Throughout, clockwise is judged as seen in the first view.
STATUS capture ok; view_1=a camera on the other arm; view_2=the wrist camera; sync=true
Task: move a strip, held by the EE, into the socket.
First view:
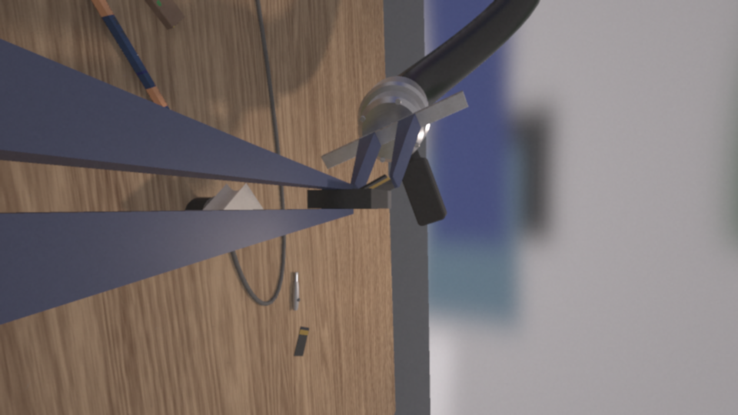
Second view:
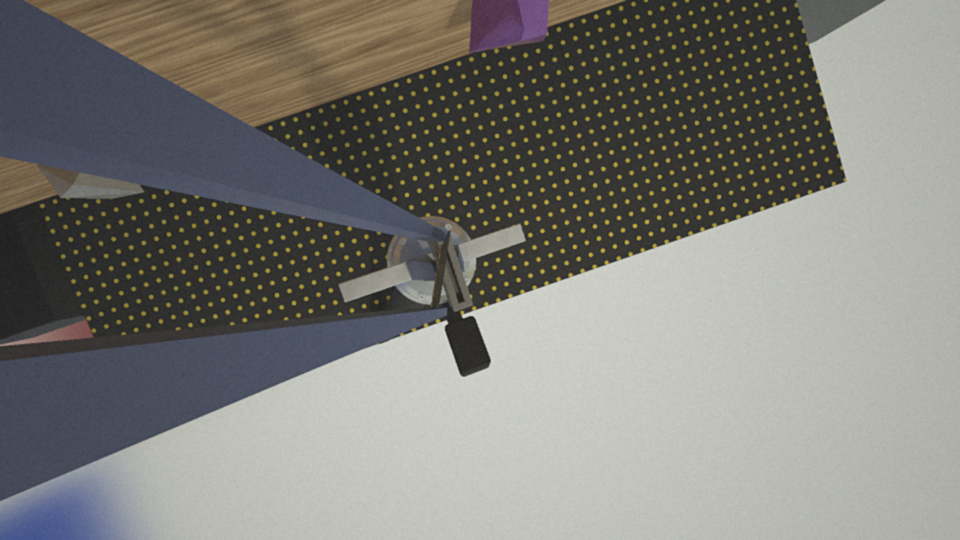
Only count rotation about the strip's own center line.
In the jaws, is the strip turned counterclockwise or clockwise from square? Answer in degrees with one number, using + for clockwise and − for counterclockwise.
-8
